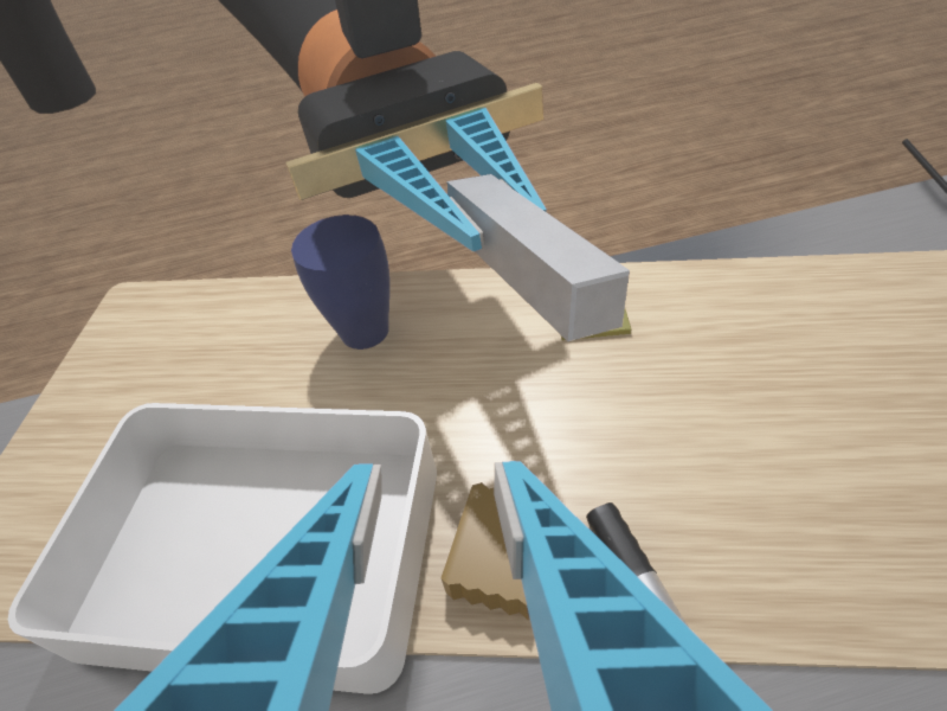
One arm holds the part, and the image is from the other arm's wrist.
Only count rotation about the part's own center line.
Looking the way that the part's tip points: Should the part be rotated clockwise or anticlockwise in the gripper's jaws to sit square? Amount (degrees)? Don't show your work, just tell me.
clockwise, 10°
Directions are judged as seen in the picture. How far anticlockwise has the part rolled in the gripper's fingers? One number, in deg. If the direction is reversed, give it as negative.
-10
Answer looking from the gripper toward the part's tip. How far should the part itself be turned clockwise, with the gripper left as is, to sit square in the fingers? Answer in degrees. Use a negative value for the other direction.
10
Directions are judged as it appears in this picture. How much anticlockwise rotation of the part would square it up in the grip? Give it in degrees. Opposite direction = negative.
10
